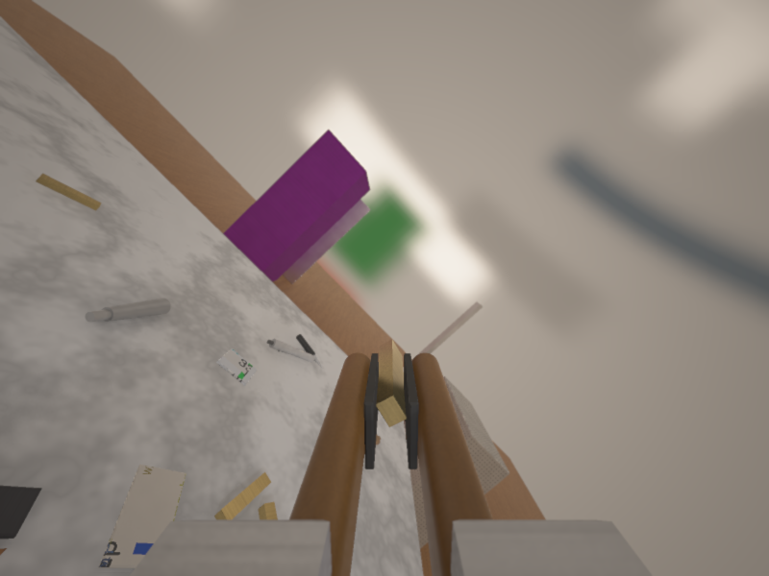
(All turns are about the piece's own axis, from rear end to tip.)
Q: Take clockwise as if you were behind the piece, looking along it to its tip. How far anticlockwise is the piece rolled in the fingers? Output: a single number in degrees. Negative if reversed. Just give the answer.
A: 29
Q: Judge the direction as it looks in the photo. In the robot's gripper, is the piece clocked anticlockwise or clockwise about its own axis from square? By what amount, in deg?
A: anticlockwise, 29°
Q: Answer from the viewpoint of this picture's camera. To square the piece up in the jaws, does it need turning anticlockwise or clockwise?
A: clockwise
